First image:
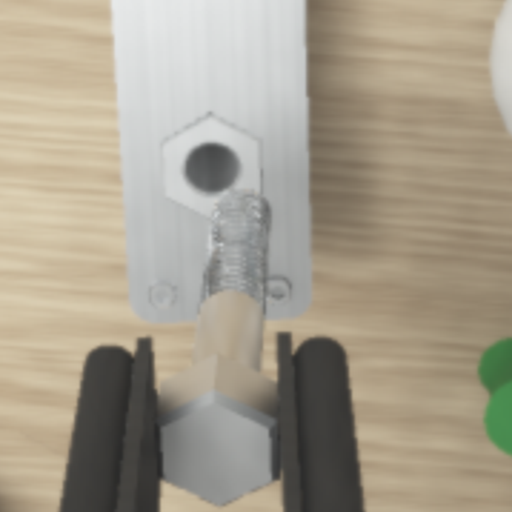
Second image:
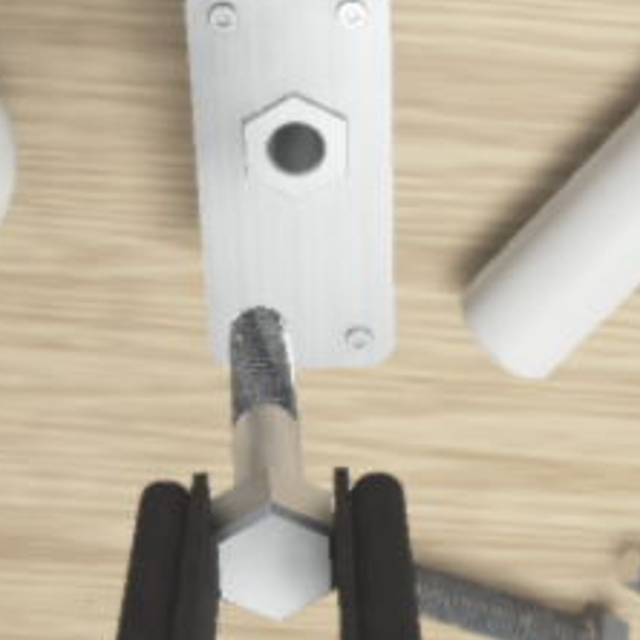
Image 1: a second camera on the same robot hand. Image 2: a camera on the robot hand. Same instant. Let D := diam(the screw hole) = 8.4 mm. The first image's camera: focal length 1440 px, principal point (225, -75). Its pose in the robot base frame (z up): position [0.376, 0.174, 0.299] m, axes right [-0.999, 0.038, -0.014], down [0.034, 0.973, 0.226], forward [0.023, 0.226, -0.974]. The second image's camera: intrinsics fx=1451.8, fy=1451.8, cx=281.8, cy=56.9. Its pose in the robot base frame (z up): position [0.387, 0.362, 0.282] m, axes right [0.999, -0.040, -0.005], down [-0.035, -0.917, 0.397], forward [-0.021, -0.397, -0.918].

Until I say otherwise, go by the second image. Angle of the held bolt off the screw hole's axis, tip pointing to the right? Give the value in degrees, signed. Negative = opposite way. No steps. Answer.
-3
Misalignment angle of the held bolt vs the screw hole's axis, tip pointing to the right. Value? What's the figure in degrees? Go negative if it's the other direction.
-3
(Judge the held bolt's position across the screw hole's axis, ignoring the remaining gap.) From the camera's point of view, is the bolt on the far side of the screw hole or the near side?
The far side
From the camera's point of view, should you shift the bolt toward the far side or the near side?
The near side
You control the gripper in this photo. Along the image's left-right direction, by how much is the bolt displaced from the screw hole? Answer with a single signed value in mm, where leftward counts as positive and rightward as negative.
+4.8 mm
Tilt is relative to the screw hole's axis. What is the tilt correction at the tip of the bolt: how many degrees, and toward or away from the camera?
5° toward the camera
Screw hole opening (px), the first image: (211, 169)
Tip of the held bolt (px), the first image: (242, 213)
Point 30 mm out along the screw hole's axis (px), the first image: (206, 255)
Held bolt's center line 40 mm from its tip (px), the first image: (221, 404)
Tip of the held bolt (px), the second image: (259, 331)
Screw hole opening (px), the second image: (296, 149)
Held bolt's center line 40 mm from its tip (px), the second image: (271, 519)
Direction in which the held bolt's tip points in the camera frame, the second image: [-0.05, -0.31, 0.95]
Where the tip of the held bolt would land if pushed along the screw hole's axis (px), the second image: (263, 199)
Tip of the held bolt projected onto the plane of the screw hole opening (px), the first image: (243, 118)
